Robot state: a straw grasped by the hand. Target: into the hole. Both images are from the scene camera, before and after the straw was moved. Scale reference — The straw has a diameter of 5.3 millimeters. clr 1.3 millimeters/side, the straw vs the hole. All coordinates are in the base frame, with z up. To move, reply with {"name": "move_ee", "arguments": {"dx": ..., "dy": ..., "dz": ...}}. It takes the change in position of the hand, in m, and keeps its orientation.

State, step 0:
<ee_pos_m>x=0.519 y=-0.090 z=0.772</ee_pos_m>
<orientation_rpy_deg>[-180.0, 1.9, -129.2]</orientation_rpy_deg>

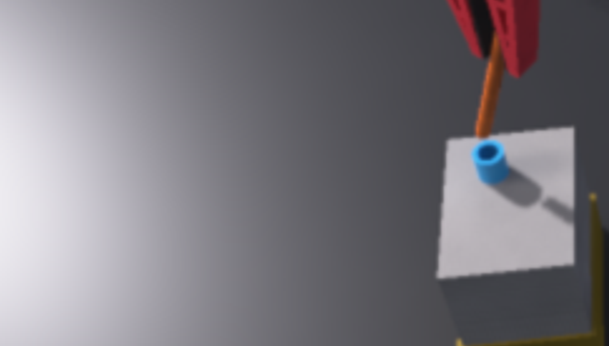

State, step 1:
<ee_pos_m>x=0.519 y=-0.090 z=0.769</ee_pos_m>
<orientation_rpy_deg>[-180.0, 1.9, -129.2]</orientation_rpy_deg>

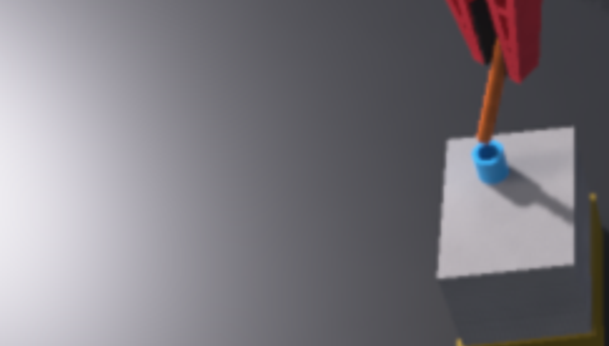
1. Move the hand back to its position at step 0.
{"name": "move_ee", "arguments": {"dx": 0.000, "dy": 0.000, "dz": 0.003}}

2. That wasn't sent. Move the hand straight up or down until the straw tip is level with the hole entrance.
{"name": "move_ee", "arguments": {"dx": 0.000, "dy": 0.000, "dz": -0.004}}
